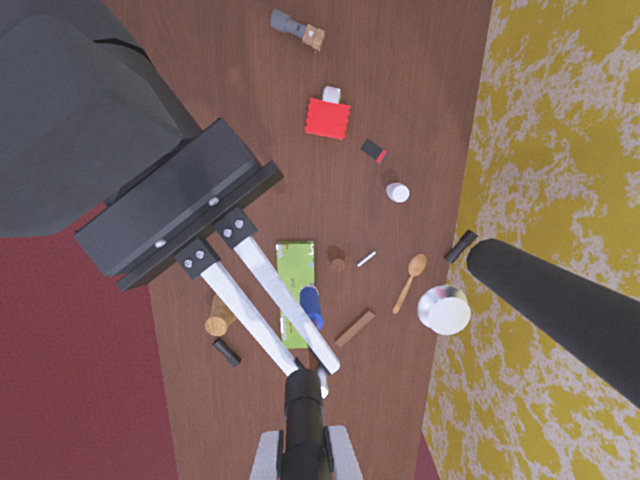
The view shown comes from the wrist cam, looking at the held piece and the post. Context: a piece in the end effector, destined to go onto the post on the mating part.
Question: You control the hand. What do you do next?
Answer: Shift the piece 8.0 mm right and 7.1 mm farther from the camera. Then guide it straight on.
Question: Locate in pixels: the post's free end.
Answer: (319, 393)
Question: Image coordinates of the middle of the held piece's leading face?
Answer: (303, 383)
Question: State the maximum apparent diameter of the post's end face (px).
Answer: 14
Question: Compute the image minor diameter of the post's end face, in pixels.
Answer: 12
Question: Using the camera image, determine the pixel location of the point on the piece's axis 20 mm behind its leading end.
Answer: (304, 416)
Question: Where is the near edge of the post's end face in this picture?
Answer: (319, 387)
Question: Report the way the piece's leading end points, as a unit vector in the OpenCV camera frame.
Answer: [-0.09, -0.24, 0.97]
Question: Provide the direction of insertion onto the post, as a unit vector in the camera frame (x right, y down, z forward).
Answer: [-0.09, -0.24, 0.97]
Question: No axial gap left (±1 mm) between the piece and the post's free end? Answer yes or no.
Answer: yes
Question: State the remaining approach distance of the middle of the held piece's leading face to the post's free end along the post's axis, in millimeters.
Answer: 0.1 mm
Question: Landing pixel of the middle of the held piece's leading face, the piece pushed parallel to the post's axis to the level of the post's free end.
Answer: (303, 383)
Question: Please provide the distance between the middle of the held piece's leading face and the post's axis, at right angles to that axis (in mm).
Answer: 10.7
